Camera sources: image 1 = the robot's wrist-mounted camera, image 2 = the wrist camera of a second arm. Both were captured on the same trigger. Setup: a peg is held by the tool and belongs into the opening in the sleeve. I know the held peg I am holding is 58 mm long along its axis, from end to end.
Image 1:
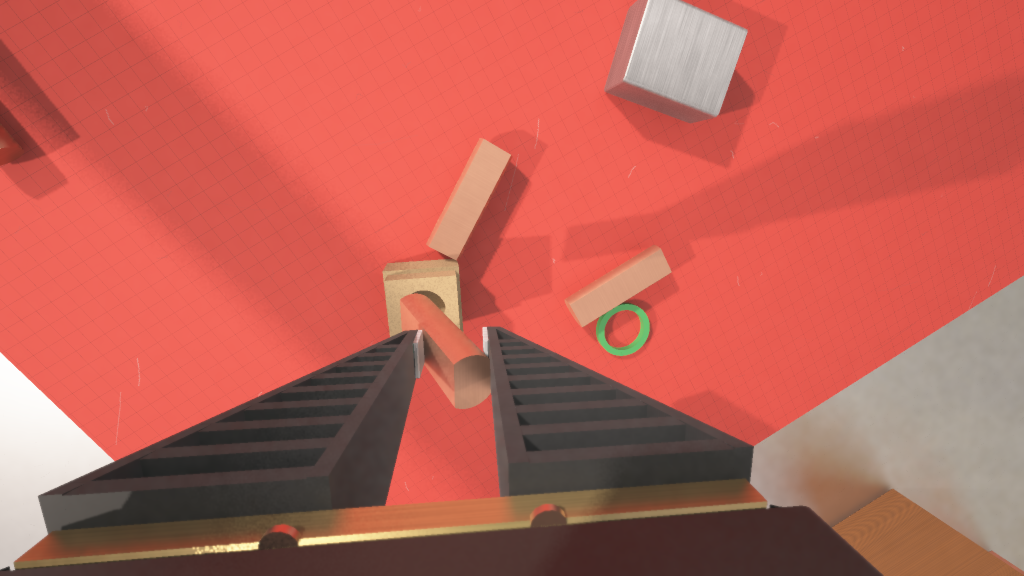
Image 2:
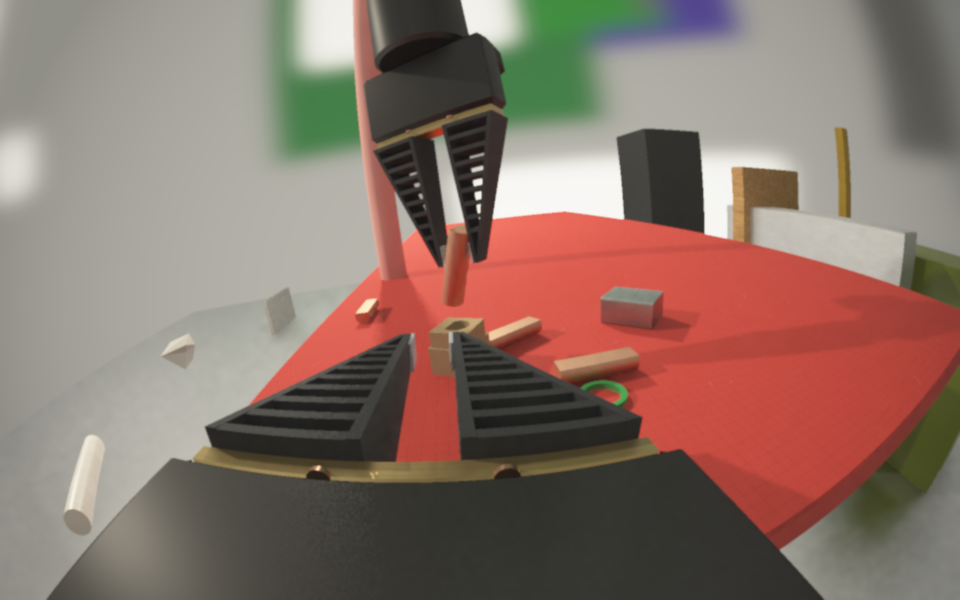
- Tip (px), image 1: (413, 314)
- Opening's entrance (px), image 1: (423, 311)
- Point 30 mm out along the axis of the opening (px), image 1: (422, 333)
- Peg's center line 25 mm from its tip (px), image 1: (433, 338)
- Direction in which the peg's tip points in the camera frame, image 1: [-0.49, -0.31, 0.82]
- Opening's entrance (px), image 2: (456, 325)
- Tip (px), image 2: (452, 300)
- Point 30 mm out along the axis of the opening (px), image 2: (451, 287)
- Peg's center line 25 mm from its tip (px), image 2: (455, 271)
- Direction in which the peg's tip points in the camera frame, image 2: [-0.14, 0.85, 0.51]
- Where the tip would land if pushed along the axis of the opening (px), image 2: (455, 323)
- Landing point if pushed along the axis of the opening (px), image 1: (415, 302)
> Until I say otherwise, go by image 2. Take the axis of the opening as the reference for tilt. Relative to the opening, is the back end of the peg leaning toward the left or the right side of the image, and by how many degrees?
Toward the right side, 12.8 degrees
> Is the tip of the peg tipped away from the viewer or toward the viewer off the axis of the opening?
Away
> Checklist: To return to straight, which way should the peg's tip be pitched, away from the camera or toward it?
The tip should be pitched 16.0° toward the camera.
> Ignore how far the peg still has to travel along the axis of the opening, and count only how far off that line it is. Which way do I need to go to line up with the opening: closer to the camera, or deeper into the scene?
Closer to the camera.
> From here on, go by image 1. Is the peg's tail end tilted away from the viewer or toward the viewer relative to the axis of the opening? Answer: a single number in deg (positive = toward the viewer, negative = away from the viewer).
-3.6
